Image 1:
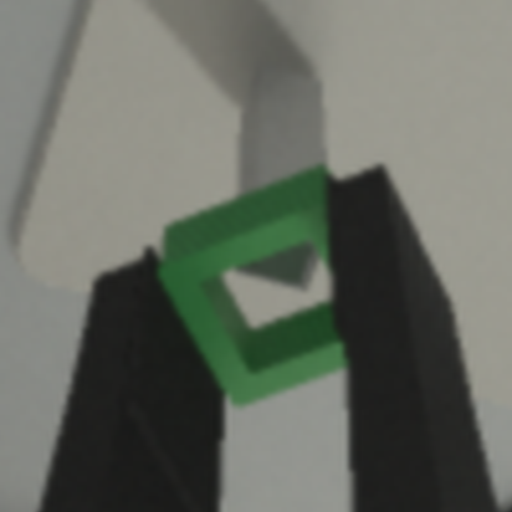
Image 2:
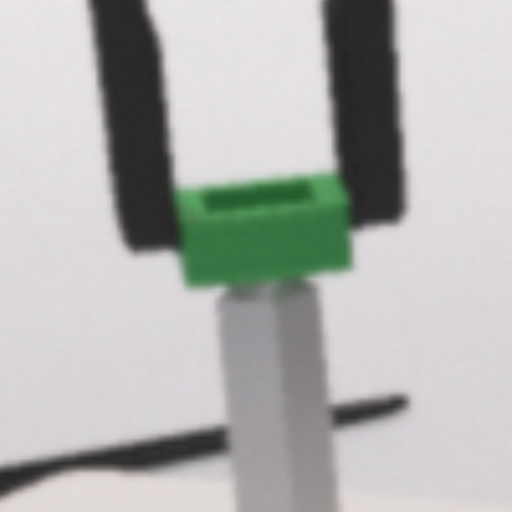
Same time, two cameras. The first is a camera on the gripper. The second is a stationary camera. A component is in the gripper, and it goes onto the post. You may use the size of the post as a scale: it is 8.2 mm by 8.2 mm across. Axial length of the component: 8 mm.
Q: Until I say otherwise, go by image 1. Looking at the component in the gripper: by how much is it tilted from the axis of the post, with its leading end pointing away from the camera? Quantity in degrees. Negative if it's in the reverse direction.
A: 0
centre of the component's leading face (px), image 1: (280, 263)
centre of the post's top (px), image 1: (282, 258)
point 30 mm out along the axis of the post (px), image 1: (283, 451)
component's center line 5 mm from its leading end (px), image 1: (280, 291)
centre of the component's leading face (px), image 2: (264, 263)
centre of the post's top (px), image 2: (266, 280)
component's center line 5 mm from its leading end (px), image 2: (260, 220)
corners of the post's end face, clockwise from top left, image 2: (231, 285), (261, 273), (301, 276), (270, 288)
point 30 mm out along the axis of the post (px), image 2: (242, 22)
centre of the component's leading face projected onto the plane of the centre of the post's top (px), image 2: (266, 282)
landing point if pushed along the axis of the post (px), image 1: (279, 252)

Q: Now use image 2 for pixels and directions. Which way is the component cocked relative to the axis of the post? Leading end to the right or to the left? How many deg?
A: 0 degrees

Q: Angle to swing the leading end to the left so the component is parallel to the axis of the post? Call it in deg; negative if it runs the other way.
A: 0
